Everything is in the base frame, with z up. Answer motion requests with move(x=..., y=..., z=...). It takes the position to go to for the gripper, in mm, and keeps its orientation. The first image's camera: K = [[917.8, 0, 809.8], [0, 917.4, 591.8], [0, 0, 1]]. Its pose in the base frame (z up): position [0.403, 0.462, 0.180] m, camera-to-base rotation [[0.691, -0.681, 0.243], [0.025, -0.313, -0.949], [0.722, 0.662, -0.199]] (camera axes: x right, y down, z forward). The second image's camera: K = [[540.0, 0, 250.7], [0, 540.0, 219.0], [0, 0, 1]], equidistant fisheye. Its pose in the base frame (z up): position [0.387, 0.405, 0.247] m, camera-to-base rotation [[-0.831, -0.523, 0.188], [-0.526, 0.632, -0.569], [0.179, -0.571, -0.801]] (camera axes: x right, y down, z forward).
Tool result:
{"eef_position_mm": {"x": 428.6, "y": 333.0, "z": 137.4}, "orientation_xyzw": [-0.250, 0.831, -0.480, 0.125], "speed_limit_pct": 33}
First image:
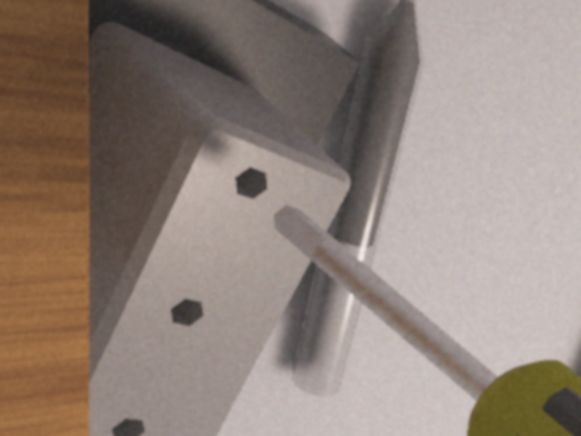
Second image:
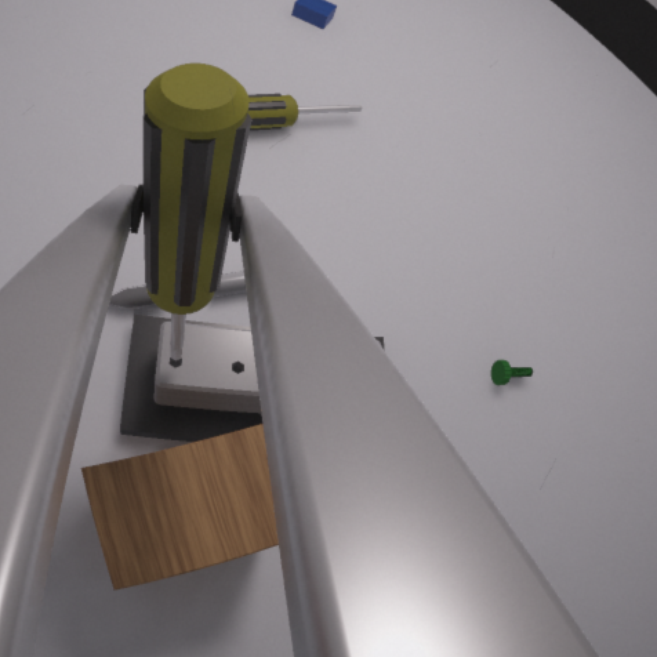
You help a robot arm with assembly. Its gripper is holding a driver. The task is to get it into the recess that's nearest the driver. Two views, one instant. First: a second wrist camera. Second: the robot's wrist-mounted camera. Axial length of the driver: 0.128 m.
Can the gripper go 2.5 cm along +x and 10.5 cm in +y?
move(x=453.6, y=438.0, z=137.4)
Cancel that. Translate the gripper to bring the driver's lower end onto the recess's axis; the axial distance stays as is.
move(x=429.0, y=331.6, z=137.4)
